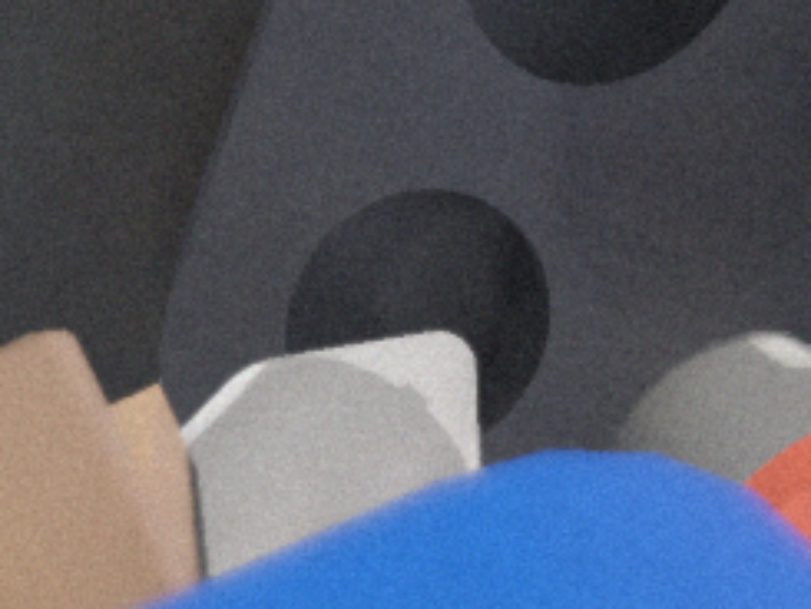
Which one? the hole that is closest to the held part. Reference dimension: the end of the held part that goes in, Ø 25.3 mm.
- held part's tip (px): (442, 364)
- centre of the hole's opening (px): (416, 331)
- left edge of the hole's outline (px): (285, 330)
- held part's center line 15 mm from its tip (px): (372, 449)
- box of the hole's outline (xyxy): [285, 189, 549, 459]
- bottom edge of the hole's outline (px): (401, 459)
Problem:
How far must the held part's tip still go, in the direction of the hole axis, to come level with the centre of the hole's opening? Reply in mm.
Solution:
Can't tell exactly from nearly end-on: about 6 to 21 mm. A look from the side would help.
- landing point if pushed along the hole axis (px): (419, 323)
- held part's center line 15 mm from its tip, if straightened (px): (468, 410)
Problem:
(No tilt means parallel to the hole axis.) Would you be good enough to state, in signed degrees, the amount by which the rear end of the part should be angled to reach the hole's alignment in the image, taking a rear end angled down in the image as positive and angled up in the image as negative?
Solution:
-16°
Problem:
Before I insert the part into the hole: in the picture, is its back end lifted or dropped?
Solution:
Dropped
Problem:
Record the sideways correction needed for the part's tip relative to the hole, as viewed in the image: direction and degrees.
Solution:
Left, 28°
